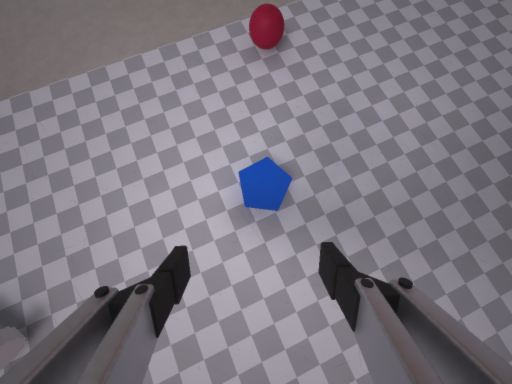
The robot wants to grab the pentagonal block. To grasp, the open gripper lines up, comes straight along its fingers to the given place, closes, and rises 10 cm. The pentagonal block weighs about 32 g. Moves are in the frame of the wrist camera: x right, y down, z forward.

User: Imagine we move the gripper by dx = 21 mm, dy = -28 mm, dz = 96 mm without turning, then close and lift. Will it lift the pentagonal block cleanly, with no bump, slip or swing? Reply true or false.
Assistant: true

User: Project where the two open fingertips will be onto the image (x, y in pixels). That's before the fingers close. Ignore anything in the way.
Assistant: [240, 202] and [310, 200]

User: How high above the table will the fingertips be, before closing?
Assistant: 10 mm

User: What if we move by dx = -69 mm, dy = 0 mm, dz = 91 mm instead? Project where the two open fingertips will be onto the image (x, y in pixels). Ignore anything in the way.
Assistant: [151, 230] and [223, 228]
